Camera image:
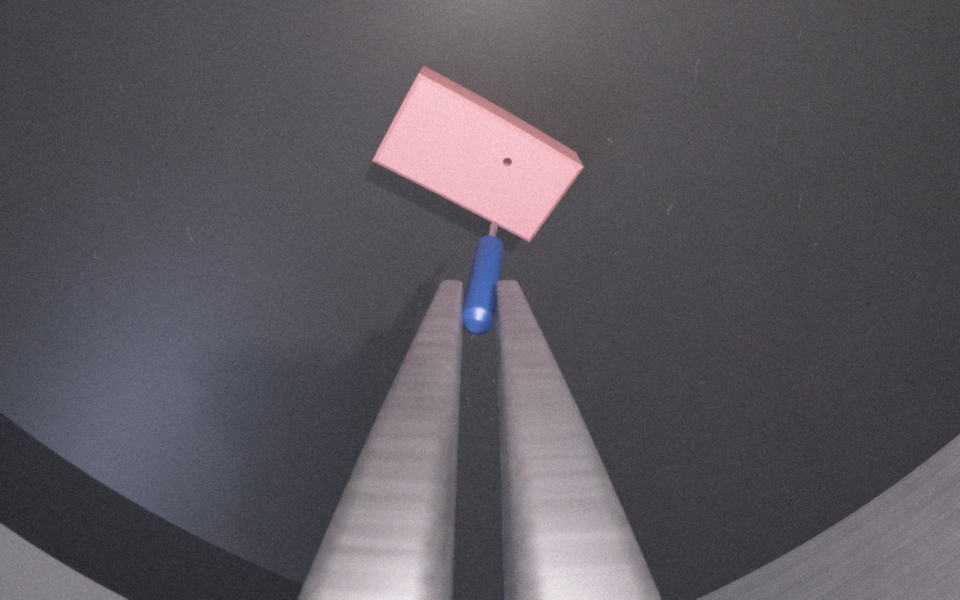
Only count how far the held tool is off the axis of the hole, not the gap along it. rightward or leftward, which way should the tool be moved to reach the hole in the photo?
rightward

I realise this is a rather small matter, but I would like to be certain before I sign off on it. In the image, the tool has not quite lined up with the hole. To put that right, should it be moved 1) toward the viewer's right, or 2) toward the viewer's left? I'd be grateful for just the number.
1

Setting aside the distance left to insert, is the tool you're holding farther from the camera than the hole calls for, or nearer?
Farther

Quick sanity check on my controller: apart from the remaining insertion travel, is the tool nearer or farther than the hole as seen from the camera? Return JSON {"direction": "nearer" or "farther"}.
{"direction": "farther"}

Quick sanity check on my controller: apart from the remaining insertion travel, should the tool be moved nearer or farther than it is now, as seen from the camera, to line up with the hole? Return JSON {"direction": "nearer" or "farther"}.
{"direction": "nearer"}

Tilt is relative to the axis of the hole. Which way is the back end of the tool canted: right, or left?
It's canted left.

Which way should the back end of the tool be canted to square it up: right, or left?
It should be canted right.

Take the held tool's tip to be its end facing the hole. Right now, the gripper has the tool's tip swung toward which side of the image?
Right
